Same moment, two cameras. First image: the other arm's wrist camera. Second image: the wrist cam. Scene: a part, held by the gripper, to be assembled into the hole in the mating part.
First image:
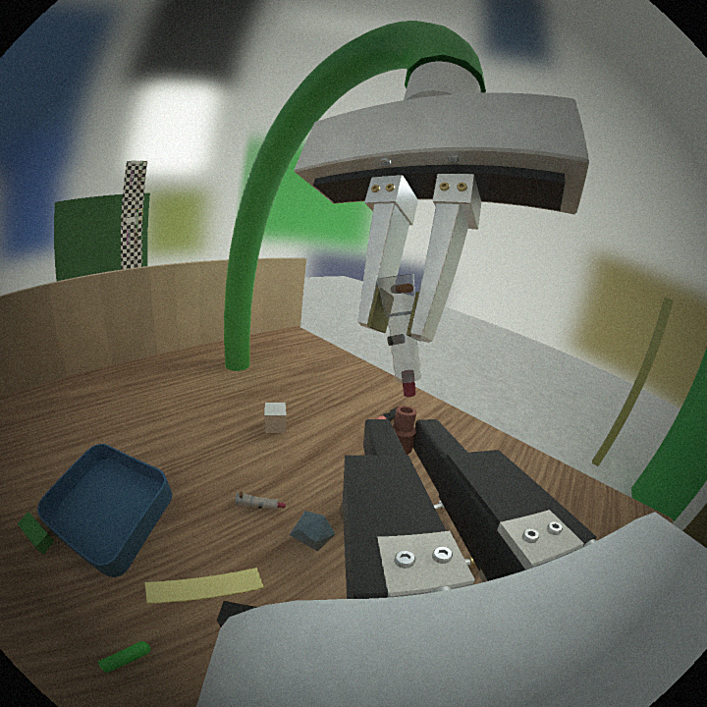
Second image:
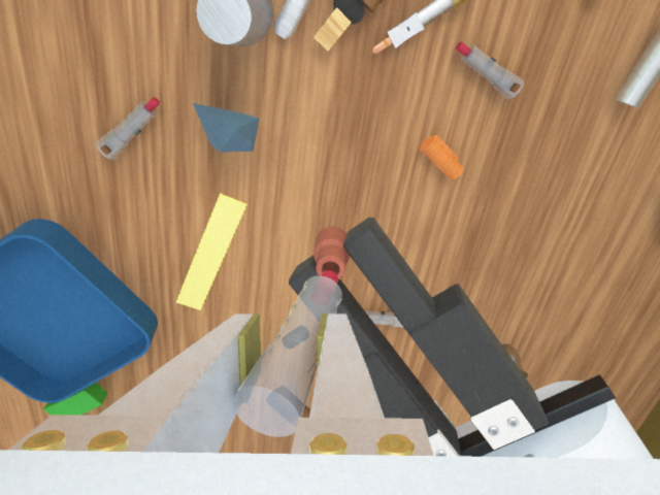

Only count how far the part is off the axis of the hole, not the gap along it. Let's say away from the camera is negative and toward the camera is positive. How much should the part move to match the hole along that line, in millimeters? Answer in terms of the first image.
+1 mm

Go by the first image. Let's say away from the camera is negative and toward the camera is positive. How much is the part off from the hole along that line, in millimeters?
-1 mm

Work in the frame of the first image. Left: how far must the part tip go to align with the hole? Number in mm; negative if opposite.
0

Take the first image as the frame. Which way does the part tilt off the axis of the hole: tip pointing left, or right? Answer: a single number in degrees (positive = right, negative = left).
+14.0

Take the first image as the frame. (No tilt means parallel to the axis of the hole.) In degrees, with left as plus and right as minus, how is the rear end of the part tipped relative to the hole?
+14.0°
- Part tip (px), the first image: [409, 394]
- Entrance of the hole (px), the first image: [406, 410]
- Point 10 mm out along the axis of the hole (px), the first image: [409, 391]
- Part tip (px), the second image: [329, 277]
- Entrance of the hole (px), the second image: [330, 269]
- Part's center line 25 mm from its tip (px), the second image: [306, 326]
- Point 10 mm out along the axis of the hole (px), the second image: [329, 284]
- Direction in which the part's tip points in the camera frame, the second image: [0.26, -0.50, 0.83]
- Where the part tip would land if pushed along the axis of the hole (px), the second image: [330, 266]
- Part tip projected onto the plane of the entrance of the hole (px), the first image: [407, 409]
